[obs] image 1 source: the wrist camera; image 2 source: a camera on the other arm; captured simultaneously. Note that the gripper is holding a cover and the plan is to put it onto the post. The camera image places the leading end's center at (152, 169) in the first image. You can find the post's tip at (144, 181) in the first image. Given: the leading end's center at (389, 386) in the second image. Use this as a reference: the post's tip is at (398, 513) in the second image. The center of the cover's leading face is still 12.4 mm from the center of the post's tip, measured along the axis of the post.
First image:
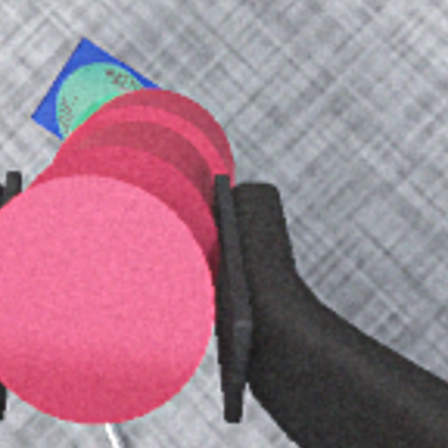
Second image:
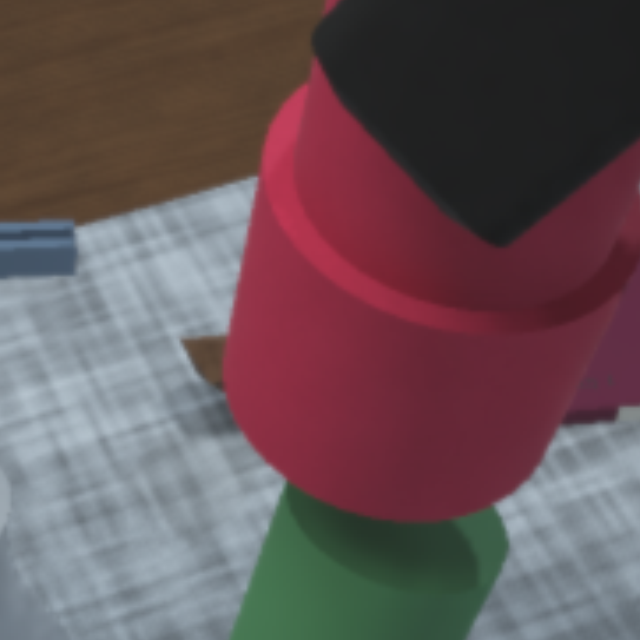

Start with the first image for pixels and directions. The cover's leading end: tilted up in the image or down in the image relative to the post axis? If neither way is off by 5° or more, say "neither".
neither
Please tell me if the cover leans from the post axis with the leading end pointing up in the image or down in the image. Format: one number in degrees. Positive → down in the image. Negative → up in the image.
1
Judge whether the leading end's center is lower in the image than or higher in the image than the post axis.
higher
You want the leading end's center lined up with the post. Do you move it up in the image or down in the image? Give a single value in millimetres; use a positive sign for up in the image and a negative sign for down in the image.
-5.2
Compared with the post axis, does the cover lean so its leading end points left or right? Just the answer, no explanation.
right
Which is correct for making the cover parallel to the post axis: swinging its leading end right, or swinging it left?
left
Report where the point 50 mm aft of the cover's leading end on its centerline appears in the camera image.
(112, 250)
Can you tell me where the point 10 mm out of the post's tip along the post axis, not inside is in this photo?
(152, 194)
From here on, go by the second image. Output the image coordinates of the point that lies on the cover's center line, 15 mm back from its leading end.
(430, 264)
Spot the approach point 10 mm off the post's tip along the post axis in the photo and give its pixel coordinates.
(433, 430)
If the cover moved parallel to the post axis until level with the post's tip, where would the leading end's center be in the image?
(347, 491)
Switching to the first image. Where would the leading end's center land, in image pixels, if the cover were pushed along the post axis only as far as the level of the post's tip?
(143, 155)
